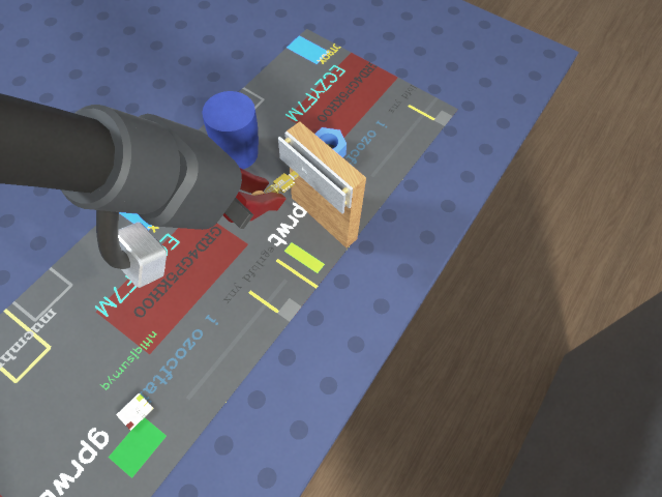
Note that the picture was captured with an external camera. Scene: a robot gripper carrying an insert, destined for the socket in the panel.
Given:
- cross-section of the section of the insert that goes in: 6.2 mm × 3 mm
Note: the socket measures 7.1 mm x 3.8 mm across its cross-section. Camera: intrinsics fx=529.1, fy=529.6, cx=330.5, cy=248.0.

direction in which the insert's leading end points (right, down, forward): [0.72, -0.61, 0.33]

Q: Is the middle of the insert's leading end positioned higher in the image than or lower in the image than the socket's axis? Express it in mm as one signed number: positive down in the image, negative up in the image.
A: -2.0

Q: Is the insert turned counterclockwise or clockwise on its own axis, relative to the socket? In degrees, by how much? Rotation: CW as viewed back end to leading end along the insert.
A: Unclear from this view: somewhere between 13 deg clockwise and 59 deg counterclockwise. I'd look again from closer, or from another side.
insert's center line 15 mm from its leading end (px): (284,182)
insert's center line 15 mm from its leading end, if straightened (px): (284,182)

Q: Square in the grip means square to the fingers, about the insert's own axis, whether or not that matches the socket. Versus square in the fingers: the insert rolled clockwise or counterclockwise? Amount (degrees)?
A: Hard to tell from this view: somewhere between 64 deg clockwise and 8 deg counterclockwise. A closer look or another angle would help.

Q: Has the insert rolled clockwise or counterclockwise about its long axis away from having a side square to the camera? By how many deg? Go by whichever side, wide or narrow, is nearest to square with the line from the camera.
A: Hard to tell from this view: somewhere between 7 deg clockwise and 65 deg counterclockwise. A closer look or another angle would help.
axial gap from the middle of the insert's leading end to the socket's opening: 9.7 mm
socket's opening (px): (304,170)
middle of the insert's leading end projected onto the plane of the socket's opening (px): (304,167)
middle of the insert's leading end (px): (296,173)

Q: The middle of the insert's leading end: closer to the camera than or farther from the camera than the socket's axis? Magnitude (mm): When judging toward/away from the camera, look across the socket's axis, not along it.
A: Hard to tell from this view: probably between 11.0 mm closer and 1.0 mm farther. A closer look or another angle would help.

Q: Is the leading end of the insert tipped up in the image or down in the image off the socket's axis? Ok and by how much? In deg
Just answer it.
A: 0 deg
